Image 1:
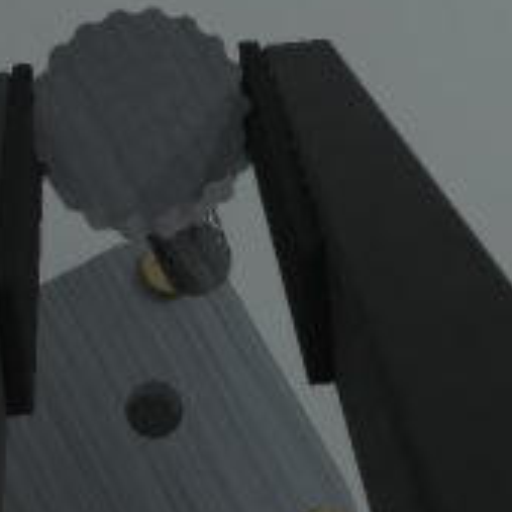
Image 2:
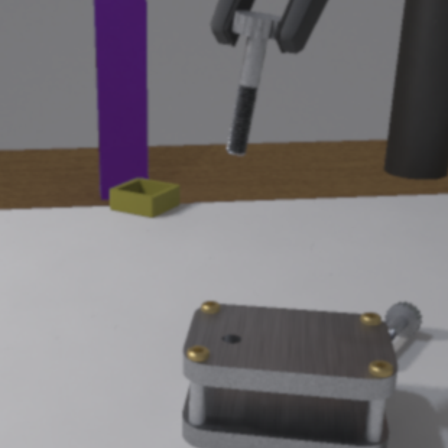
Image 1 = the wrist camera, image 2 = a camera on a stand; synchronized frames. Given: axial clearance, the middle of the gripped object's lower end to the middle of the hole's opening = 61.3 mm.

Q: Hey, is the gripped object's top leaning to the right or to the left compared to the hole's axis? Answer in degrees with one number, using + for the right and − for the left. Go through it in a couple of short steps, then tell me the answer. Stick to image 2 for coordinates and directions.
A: Leading end at (236, 152)
30 mm back along its center line: (255, 48)
If it were straight, that would be at (240, 46)
The difference has a component of 15.5 px to the right
At about 3.62 px/mm, that's 15.5 / 3.62 = 4.3 mm
Its top leans asin(4.3 / 30) = 8° that way, so its leading end points to the left
=> 8

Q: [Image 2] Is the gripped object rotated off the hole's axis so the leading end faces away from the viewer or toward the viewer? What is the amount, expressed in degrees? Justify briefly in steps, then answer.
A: If it were straight, the gripped object would be seen about 77° from end-on
It's seen about 73° from end-on
Its top leans 77 - 73 = 4° toward the viewer, so its leading end points away from the viewer
=> away, 4 degrees

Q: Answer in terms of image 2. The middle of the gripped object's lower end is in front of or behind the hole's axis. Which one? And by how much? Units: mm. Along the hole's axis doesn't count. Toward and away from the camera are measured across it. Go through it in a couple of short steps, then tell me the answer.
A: Leading end at (236, 152), hole at (231, 338)
Gap along the axis ≈ 61.3 mm
Pushed straight in, it lands at (229, 337)
Its miss has a component of 1.5 px away from the viewer
Scale that way ≈ 1.42 px/mm
Offset = 1.5 / 1.42 = 1.1 mm
=> behind, 1.1 mm
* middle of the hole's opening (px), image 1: (154, 409)
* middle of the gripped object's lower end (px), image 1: (196, 262)
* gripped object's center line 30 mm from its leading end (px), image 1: (153, 152)
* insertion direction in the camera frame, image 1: [-0.02, 0.42, 0.91]
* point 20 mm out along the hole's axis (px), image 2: (234, 282)
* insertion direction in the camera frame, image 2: [0.00, 0.92, 0.38]
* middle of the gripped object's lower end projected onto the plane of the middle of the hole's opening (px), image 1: (166, 413)

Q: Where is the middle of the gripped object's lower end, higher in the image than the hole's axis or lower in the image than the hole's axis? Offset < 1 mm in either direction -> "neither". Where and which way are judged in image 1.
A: neither

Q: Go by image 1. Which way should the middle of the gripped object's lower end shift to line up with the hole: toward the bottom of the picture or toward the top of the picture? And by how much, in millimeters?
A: up, 0.4 mm

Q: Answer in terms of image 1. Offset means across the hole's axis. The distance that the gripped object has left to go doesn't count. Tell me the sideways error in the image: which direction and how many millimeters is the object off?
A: Right, 1.4 mm

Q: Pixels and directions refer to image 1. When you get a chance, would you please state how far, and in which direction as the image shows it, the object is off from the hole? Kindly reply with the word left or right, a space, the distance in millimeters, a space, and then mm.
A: right 1.4 mm
